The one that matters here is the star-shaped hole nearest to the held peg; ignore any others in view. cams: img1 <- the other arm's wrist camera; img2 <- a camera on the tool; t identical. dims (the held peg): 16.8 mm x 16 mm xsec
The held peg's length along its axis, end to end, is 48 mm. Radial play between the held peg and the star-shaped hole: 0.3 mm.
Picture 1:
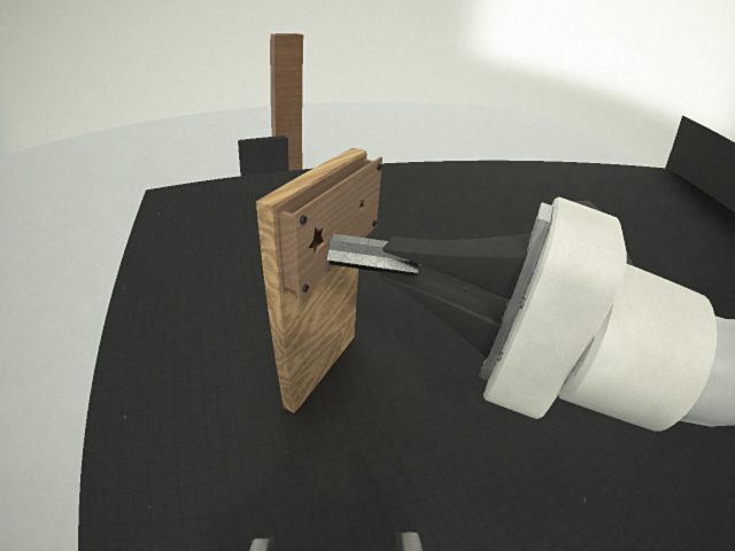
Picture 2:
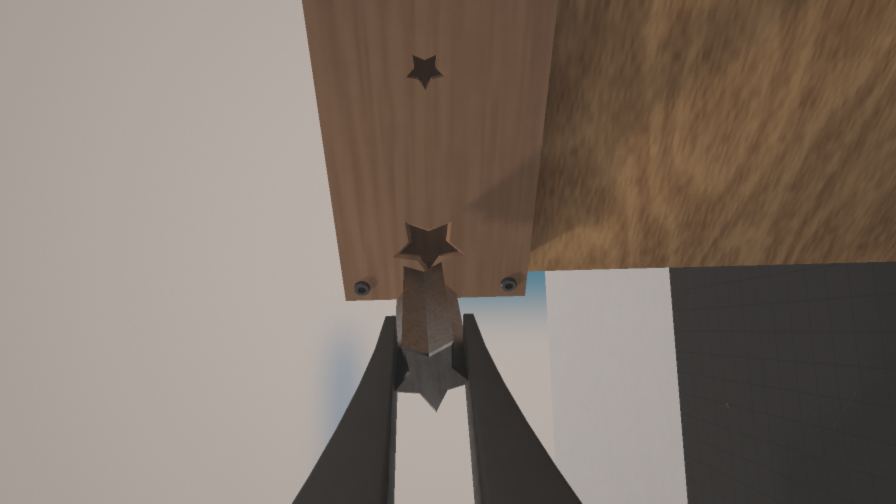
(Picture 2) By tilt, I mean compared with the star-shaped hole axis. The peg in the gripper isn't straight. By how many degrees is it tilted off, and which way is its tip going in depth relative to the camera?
20°, tip away from the camera

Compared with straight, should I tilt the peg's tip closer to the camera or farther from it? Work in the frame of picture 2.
Closer to the camera.

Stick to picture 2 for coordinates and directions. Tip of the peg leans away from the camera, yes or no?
Yes

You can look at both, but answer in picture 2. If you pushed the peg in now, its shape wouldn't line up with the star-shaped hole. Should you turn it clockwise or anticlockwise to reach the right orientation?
Turn it clockwise.

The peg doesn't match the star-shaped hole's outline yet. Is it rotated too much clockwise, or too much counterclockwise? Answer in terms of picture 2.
It's rotated too much counterclockwise.

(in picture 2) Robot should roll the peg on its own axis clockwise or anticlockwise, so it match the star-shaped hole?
clockwise

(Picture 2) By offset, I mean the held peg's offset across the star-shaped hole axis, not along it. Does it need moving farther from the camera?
No.

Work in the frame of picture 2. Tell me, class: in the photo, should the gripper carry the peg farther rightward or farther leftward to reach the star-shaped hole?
It should carry it farther rightward.

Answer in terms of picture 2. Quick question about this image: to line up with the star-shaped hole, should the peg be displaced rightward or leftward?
It should be displaced rightward.

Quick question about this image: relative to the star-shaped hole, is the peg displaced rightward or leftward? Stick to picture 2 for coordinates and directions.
It's displaced leftward.
